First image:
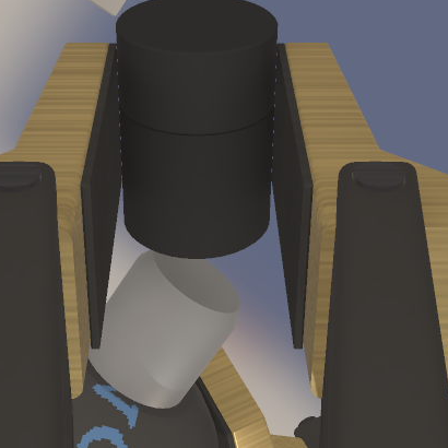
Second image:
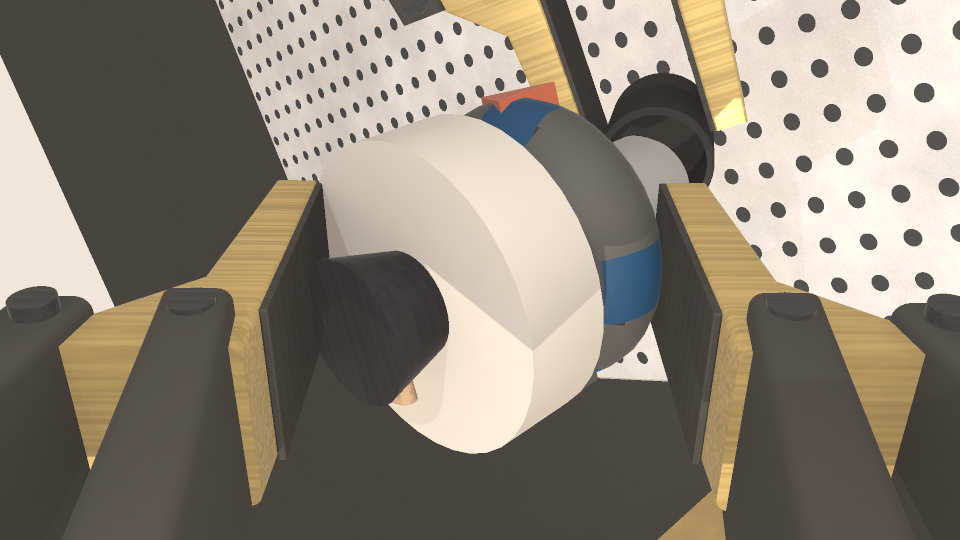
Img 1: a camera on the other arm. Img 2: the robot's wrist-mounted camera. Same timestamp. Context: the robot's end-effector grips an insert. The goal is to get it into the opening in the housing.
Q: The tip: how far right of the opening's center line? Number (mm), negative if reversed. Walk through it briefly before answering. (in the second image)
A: Tip at [651, 182], opening at [654, 164]
Gap along the axis ≈ 9.7 mm
Pushed straight in, it lands at [655, 164]
Its miss has a component of 0.2 px right
Scale that way ≈ 6.02 px/mm
Offset = 0.2 / 6.02 = 0.0 mm
Answer: 0.0

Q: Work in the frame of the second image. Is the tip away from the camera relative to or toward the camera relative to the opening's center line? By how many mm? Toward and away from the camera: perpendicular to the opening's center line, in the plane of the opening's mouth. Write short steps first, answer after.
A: The second image: tip at [651, 182], opening at [654, 164]
The first image: tip at [196, 277], opening at [196, 218]
Let g be the gap along the axis, d the offset away from the second image's camera, and s the offset to the right in the second image
s ≈ 0.0 mm
In the second image it looks 2.9 mm out along the axis: 0.3 g + 0.96 d = 2.9
In the first image it looks 8.2 mm out along the axis: 0.84 g - 0.48 d - 0.24 s = 8.2
Solving: g = 9.7 mm, d = 0.0 mm
Answer: 0.0 mm

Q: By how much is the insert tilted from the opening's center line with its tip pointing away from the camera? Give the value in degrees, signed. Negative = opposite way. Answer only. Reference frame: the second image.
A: -9
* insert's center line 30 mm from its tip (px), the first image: [88, 429]
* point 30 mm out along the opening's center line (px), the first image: [196, 388]
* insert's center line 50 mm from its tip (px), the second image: [412, 302]
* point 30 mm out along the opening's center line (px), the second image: [643, 228]
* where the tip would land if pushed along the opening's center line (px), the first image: [197, 218]

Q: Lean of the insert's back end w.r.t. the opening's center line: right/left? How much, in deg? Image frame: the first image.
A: left, 33°
